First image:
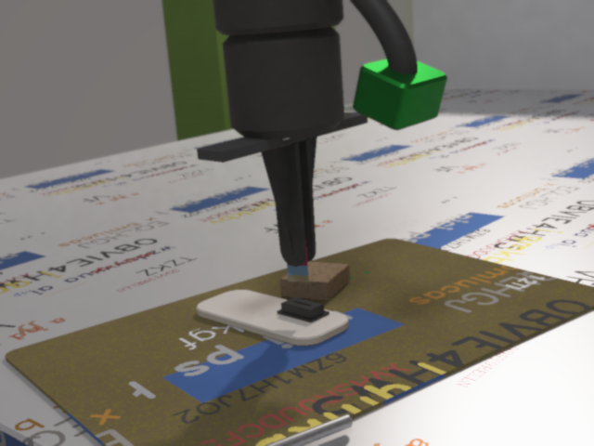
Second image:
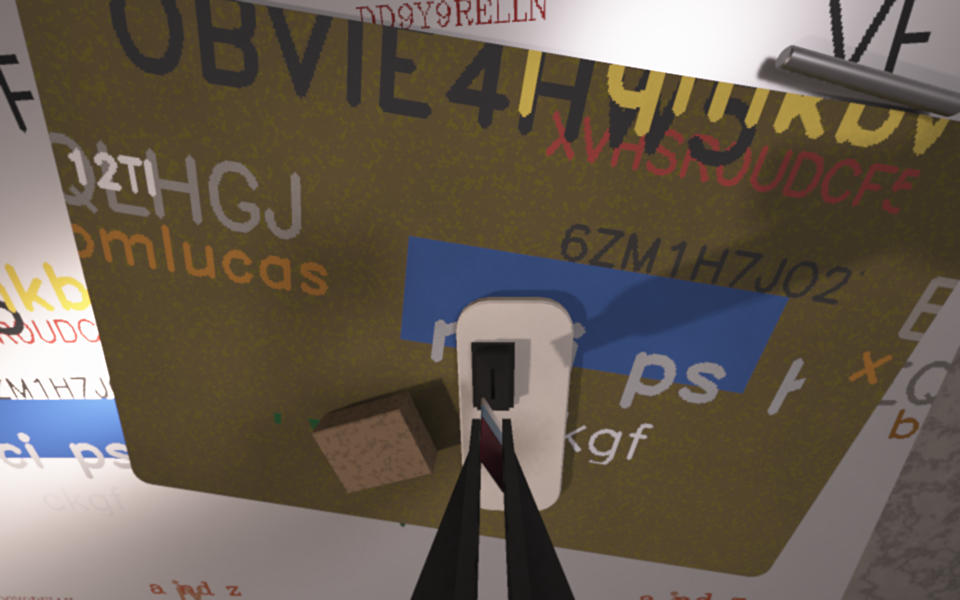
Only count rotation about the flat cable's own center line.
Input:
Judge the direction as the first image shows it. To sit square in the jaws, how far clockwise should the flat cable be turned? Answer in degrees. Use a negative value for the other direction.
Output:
29

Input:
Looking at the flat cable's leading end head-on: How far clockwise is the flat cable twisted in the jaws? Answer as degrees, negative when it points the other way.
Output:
29

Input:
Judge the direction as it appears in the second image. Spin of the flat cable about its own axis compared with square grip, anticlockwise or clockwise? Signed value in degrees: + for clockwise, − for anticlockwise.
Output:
-29
